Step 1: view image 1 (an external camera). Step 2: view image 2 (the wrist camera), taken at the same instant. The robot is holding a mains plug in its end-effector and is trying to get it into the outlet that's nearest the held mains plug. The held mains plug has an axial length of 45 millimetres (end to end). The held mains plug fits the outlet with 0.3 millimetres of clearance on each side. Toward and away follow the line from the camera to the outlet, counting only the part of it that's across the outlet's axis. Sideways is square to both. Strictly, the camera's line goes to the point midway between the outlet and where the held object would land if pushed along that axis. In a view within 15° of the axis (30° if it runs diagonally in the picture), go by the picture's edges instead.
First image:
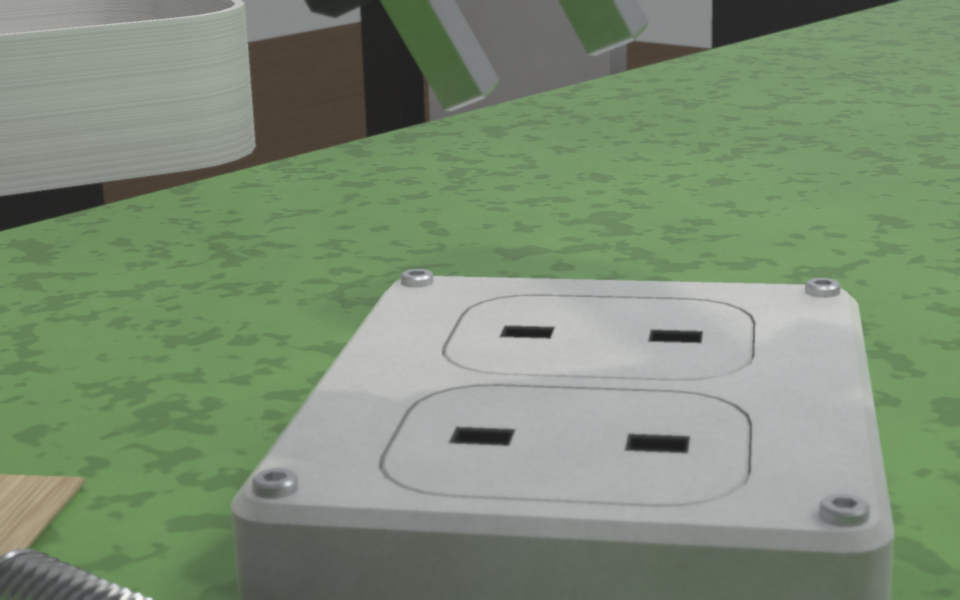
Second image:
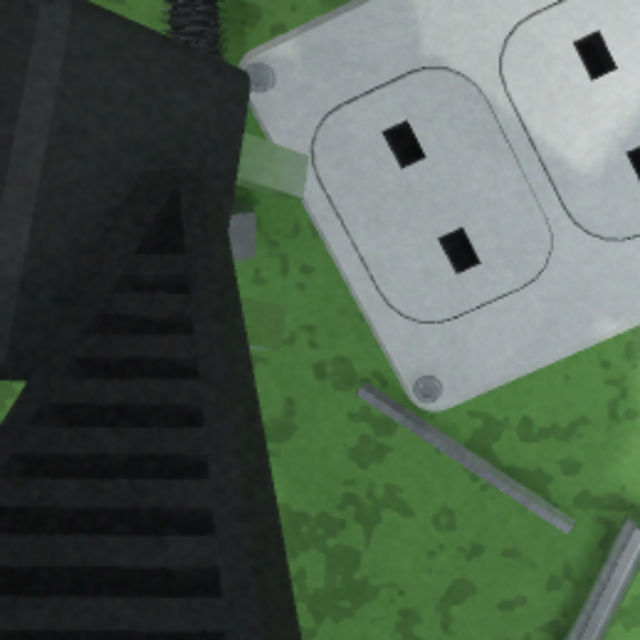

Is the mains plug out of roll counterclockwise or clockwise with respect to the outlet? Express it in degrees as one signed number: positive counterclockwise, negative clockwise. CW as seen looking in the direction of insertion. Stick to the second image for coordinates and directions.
-24

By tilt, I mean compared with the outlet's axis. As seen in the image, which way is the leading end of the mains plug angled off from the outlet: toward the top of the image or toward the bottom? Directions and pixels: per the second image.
bottom

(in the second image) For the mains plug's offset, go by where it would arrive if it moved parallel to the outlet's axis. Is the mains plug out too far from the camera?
Yes

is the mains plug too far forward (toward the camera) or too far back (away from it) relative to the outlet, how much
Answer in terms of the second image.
too far back, 4.8 mm

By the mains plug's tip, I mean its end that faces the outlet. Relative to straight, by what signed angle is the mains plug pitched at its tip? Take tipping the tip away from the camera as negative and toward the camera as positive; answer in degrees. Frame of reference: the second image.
+7°

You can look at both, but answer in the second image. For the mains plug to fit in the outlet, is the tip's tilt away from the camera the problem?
No

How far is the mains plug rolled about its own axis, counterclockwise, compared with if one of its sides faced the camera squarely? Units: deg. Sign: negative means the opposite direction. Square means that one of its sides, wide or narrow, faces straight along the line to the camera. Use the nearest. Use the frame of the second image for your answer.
11
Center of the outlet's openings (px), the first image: (569, 439)
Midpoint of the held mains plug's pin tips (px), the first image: (544, 71)
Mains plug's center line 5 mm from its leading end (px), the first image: (522, 33)
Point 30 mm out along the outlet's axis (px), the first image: (565, 207)
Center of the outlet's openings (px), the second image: (432, 198)
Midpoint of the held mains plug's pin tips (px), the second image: (286, 252)
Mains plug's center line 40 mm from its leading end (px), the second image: (20, 185)
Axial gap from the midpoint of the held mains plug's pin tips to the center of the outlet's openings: 47.1 mm
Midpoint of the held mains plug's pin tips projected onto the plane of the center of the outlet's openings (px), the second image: (405, 200)
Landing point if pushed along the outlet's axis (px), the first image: (550, 454)
